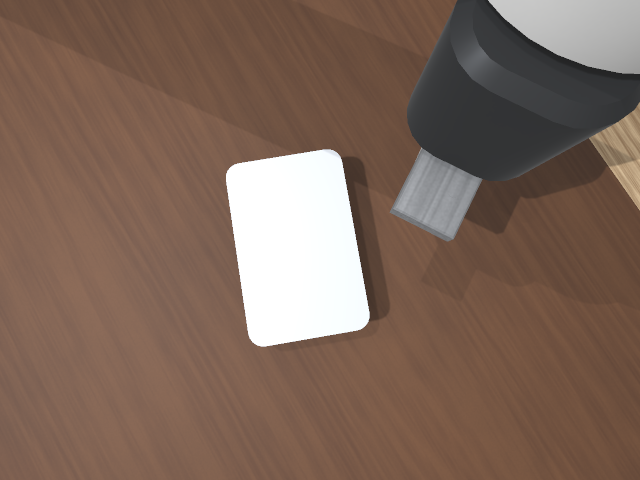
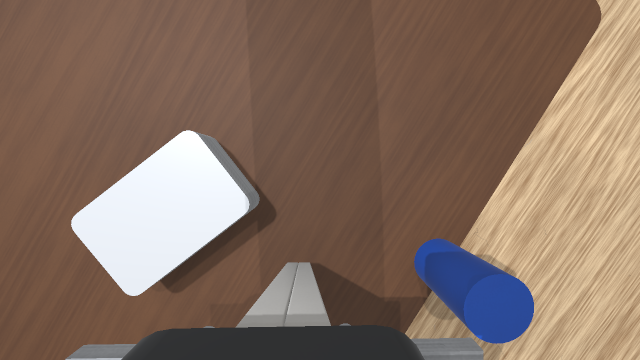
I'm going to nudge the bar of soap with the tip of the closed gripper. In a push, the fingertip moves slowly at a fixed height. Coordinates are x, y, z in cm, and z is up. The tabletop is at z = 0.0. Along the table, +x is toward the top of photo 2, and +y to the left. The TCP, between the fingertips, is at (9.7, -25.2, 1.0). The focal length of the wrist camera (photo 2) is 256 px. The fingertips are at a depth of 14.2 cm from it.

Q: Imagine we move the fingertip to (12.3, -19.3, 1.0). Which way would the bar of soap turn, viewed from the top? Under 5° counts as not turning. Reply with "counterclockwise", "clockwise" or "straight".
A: straight
